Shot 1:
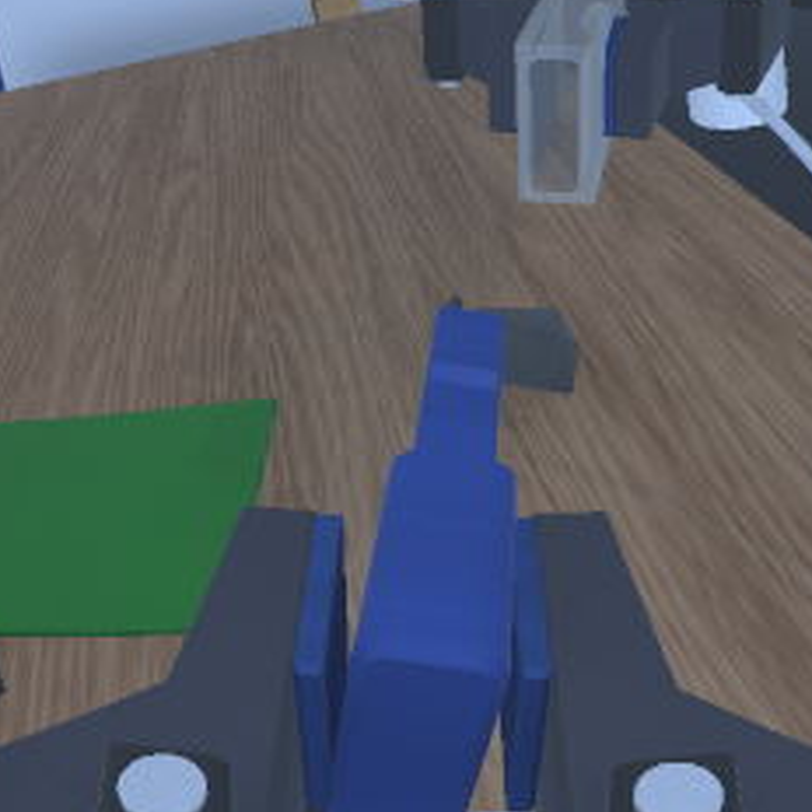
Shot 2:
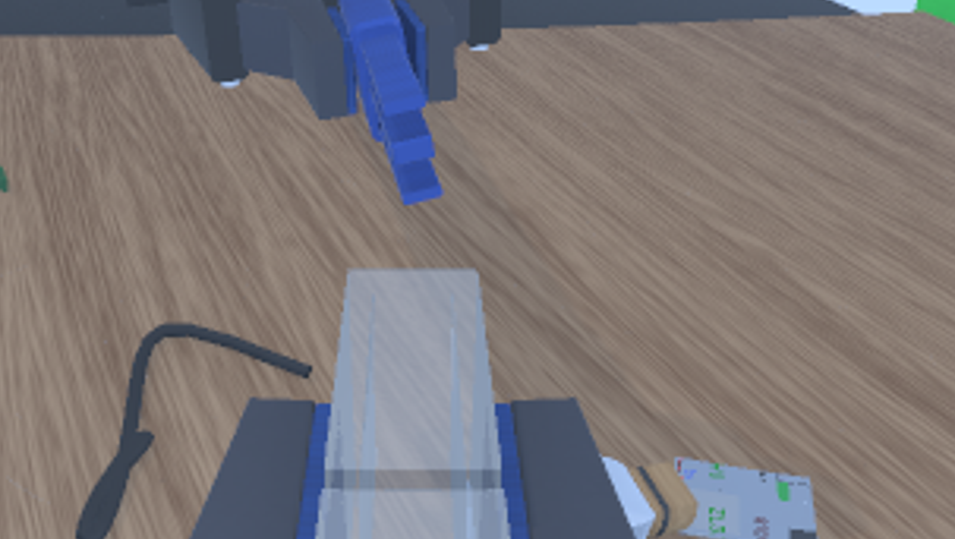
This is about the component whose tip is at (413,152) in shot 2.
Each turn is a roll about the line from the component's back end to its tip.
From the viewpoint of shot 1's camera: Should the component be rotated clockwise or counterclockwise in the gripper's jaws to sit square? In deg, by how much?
counterclockwise, 7°
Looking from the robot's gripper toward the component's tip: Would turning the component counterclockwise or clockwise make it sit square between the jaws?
counterclockwise
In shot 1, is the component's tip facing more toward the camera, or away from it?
away
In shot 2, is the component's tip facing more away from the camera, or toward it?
toward
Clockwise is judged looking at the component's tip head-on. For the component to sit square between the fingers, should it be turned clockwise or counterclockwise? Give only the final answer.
clockwise
